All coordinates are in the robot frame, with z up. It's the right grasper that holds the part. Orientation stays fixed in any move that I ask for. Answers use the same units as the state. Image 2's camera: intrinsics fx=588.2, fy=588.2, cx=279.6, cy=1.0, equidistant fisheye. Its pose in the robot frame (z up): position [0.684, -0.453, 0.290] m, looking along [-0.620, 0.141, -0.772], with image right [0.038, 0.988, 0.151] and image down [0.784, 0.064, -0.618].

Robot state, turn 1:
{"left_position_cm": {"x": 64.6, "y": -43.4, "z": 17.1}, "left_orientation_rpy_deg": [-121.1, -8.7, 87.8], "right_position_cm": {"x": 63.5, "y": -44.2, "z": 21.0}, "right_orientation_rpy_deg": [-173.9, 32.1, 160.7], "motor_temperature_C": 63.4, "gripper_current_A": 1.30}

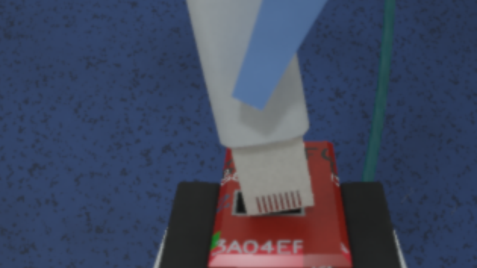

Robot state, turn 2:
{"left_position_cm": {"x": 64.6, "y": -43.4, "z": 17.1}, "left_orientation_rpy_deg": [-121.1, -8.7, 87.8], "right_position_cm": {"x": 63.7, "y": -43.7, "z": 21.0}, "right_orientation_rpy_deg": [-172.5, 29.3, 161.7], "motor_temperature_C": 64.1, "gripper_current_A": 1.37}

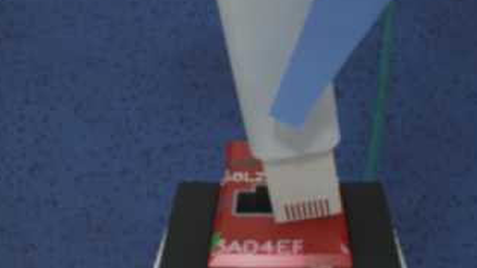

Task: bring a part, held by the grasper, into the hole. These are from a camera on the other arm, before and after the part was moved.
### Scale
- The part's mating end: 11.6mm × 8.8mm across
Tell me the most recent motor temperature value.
64.1 C

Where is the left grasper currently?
{"x": 64.6, "y": -43.4, "z": 17.1}
